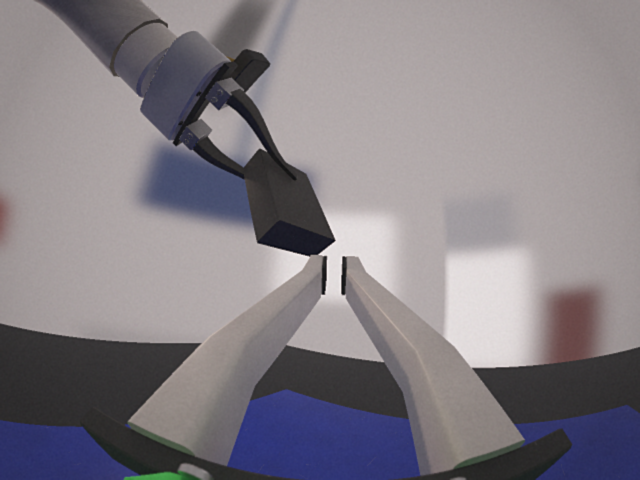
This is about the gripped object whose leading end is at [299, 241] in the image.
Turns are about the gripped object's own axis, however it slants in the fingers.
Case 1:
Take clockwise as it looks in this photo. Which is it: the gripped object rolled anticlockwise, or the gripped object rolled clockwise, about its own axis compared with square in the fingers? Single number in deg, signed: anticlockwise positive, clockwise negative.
-1
